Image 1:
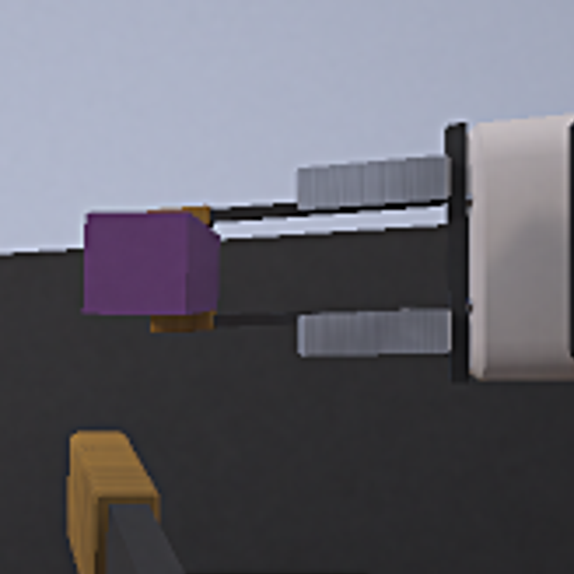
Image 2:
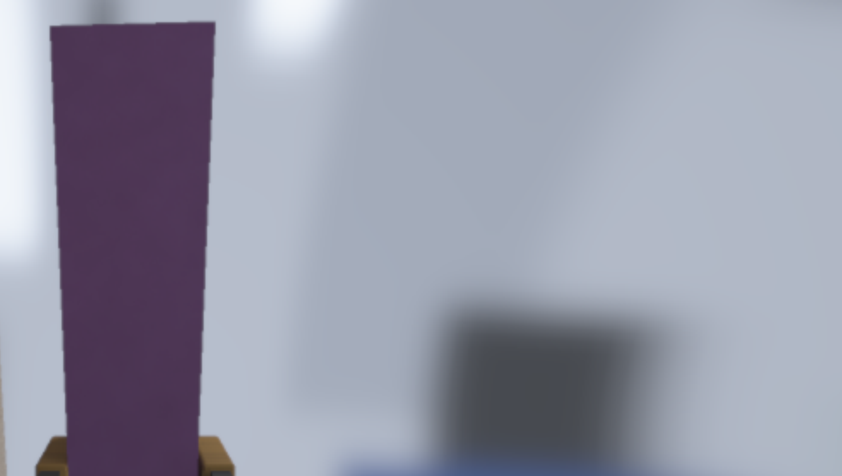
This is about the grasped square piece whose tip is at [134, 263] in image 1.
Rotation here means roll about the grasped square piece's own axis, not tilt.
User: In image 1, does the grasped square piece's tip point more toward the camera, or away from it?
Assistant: toward
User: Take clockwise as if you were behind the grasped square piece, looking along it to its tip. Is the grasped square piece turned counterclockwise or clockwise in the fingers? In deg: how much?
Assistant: counterclockwise, 3 degrees
